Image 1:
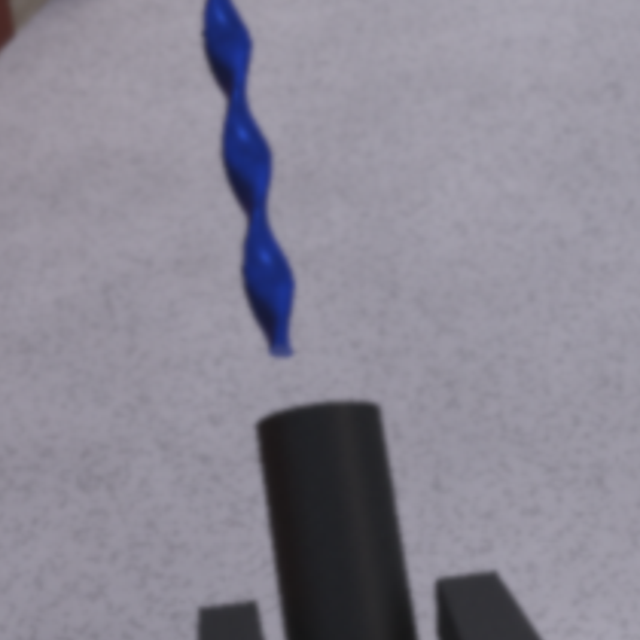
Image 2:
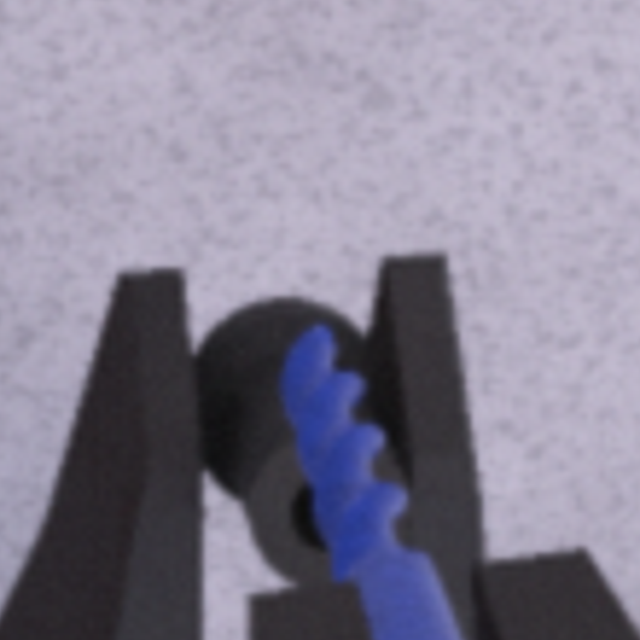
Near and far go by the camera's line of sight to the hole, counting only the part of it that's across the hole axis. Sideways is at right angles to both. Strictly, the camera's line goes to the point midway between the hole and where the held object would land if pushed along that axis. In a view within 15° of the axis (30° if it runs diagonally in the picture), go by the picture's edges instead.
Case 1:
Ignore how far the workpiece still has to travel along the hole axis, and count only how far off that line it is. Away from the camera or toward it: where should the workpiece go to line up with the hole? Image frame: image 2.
Away from it
